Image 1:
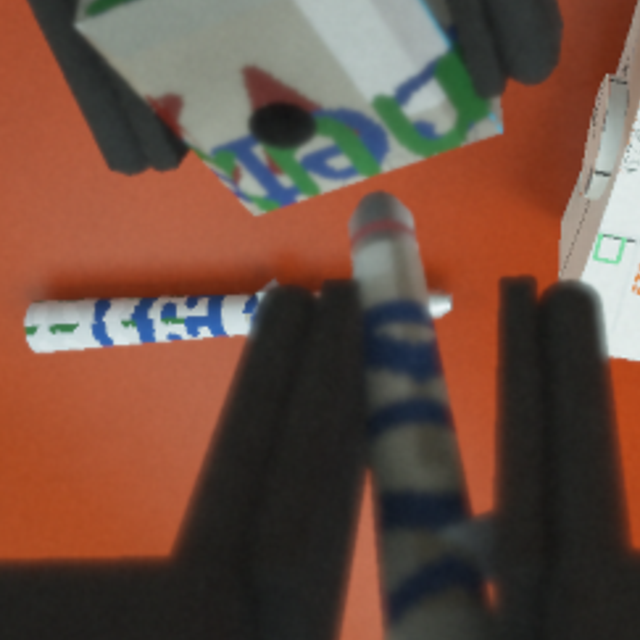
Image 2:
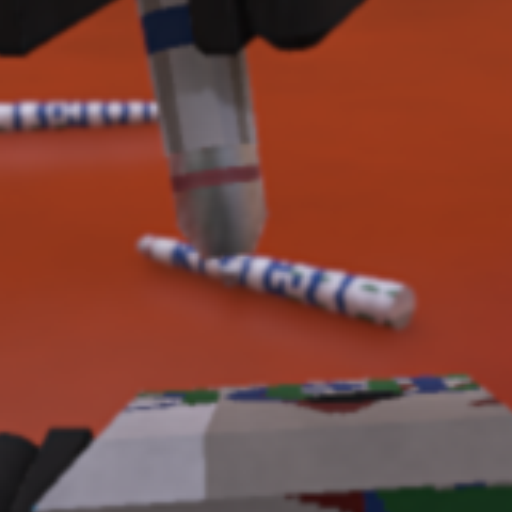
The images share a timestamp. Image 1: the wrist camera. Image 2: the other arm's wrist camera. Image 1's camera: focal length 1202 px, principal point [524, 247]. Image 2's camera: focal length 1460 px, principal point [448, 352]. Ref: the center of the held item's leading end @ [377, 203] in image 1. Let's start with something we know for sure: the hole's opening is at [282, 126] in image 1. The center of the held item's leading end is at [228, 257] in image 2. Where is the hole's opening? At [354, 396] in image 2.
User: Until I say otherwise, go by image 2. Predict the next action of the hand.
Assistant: Tilt the held item's back end 6 degrees right, pivoting on its tip. Move the held item 5.6 mm right and 3.4 mm toward the camera. Then guide it straight in.
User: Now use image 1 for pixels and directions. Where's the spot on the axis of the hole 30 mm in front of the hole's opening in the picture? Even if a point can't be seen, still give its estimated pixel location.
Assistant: [260, 528]
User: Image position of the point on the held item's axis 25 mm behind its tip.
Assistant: [427, 548]
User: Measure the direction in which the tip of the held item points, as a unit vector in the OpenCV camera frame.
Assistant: [-0.18, -0.77, 0.62]
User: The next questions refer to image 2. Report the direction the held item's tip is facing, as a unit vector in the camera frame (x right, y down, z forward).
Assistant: [0.14, 0.99, 0.07]
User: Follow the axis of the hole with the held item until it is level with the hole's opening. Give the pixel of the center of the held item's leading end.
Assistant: [236, 395]
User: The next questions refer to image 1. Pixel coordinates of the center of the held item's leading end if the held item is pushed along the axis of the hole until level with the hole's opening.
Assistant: [377, 131]
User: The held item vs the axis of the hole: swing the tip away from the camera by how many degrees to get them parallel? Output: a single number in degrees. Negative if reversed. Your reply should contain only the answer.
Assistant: -1
